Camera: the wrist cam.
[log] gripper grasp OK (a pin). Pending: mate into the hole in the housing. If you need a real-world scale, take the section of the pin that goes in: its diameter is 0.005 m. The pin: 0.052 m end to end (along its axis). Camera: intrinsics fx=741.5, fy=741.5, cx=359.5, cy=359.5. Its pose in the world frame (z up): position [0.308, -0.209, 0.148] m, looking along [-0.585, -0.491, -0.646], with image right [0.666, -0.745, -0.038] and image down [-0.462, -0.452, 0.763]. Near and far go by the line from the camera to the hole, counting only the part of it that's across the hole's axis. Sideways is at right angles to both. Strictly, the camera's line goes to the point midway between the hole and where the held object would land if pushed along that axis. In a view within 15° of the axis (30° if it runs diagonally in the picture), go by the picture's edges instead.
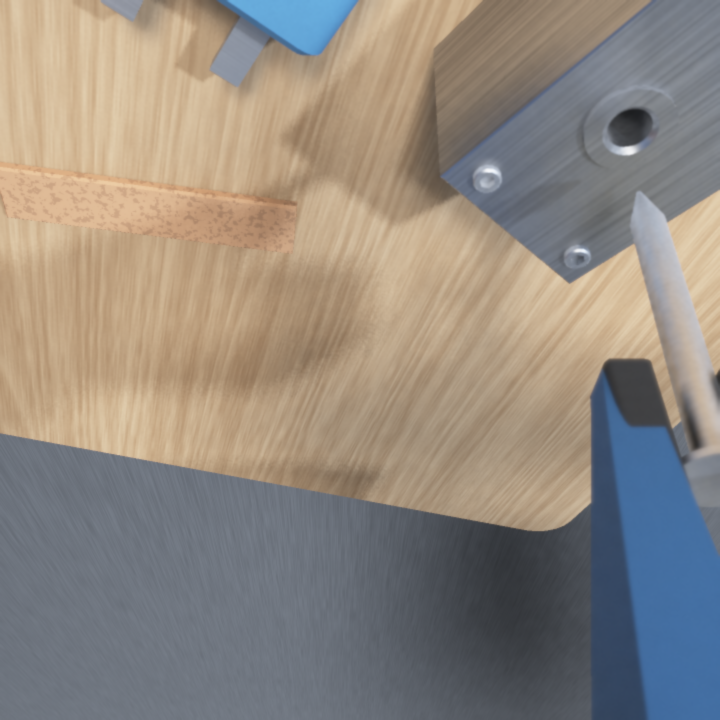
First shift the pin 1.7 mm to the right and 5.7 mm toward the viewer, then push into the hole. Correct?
No. Tilt the pin's rear end 2° away from the viewer, pivoting on its tip. Then make that move, and slide it straight in.

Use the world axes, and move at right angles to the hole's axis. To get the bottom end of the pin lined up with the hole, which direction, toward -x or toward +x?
+x

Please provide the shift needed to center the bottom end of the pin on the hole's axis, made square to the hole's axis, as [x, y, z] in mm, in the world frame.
[3.4, 4.9, 0.0]

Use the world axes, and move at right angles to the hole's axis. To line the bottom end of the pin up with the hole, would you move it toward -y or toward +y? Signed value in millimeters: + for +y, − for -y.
4.9

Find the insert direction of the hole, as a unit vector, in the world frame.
[0.00, 0.00, -1.00]

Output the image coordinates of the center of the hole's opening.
x=630, y=131

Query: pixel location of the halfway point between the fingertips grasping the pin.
x=676, y=377

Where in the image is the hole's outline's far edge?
x=636, y=148

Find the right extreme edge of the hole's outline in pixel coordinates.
x=653, y=121

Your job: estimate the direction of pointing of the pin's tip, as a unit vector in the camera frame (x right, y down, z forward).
[0.08, -0.74, 0.66]

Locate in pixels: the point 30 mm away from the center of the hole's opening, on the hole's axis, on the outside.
x=676, y=262

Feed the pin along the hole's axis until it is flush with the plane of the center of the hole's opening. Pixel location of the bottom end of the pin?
x=629, y=163

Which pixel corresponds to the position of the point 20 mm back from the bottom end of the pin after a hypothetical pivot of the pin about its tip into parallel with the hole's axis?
x=668, y=283
